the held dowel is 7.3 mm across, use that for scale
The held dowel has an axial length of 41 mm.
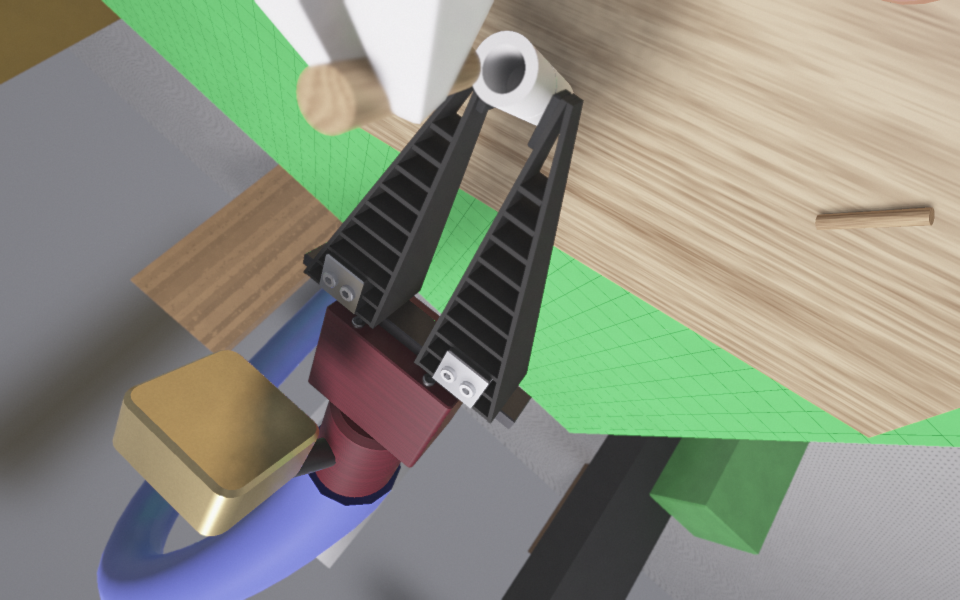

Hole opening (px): [503, 69]
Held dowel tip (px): [461, 66]
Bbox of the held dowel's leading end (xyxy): [442, 43, 481, 88]
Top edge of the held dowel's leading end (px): [459, 43]
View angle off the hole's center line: 20.4°
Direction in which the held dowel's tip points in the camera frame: [0.34, -0.48, 0.81]

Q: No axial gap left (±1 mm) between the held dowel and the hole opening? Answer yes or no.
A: No
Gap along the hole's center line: 18 mm
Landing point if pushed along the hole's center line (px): [492, 84]
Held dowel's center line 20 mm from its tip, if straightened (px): [408, 35]

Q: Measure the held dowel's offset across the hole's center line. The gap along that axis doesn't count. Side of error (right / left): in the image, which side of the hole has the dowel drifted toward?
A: Left

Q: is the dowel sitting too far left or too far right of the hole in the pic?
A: too far left

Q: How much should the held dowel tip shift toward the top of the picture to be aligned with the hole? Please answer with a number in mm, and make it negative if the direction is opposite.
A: +3

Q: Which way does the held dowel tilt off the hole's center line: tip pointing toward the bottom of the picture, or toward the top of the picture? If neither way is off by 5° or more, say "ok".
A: Up

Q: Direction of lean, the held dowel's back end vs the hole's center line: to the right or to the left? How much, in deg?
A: 0.8° left
